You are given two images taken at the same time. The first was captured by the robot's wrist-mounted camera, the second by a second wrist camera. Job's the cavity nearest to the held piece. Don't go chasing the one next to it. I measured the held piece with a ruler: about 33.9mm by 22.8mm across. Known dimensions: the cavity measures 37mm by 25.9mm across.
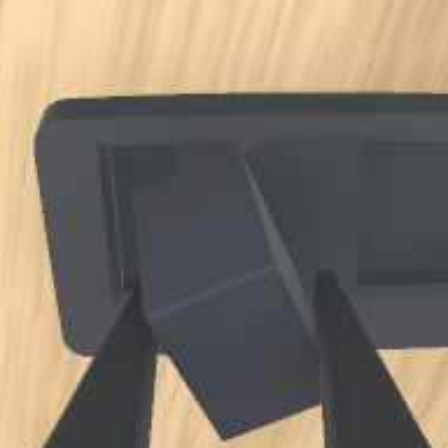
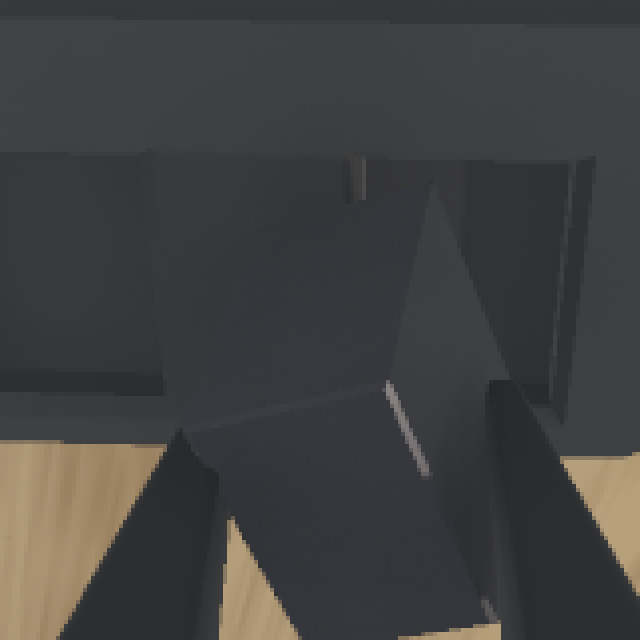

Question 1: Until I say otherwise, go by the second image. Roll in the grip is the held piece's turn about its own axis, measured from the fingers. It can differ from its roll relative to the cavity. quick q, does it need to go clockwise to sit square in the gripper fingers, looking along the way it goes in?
yes

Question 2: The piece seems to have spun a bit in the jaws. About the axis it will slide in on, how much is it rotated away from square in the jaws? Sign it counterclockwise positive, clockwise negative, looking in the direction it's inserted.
22°

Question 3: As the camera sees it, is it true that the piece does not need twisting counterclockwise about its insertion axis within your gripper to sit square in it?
Yes

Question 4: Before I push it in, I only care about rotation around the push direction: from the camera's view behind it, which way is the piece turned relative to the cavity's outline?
Counterclockwise

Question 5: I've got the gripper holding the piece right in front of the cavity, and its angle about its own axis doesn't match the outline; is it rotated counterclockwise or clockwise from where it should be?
It's rotated 22° counterclockwise from where it should be.

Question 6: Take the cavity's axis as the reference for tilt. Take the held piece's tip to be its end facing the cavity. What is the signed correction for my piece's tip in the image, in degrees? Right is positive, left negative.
-6°

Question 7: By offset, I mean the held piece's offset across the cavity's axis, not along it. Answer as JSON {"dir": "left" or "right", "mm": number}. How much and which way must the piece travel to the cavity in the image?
{"dir": "right", "mm": 8.6}
